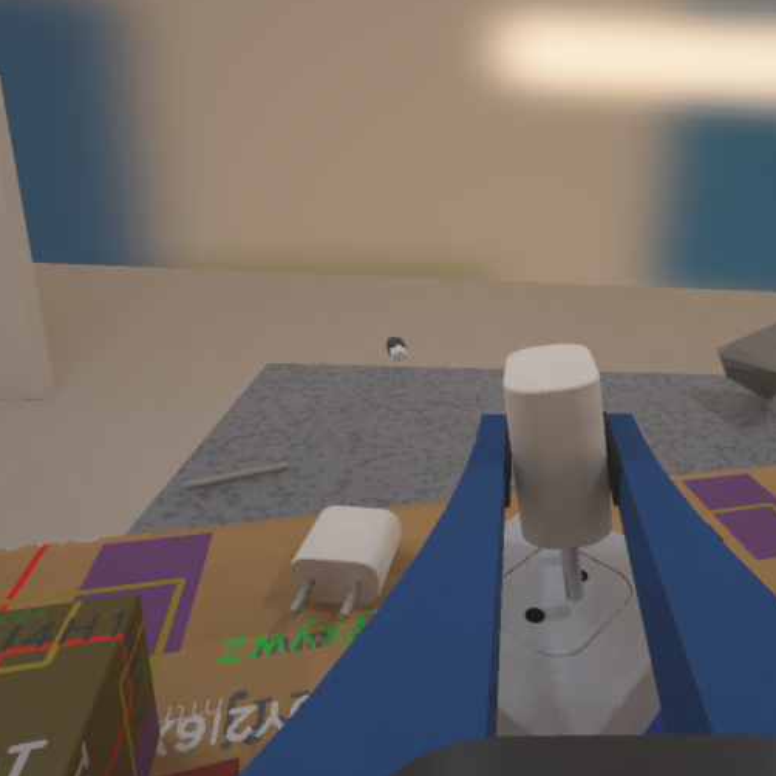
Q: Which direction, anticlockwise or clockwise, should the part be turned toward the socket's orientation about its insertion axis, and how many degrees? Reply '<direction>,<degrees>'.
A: clockwise,38
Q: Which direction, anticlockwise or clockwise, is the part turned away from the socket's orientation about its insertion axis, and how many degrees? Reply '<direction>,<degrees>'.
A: anticlockwise,38
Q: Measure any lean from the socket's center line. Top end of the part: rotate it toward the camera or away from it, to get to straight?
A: Toward
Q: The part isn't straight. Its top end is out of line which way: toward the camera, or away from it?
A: away
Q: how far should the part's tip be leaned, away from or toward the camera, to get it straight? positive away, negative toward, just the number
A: +4°
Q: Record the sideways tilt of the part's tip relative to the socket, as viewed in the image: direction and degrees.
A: Right, 11°
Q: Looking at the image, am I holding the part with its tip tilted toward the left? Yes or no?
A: No
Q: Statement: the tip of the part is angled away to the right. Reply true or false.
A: true
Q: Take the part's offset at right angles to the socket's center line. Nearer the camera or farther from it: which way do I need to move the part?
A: Nearer the camera.
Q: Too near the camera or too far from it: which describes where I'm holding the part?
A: Too far from it.
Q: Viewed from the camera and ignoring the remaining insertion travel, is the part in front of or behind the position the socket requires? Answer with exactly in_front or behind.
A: behind
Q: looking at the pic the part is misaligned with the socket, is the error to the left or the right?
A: to the right
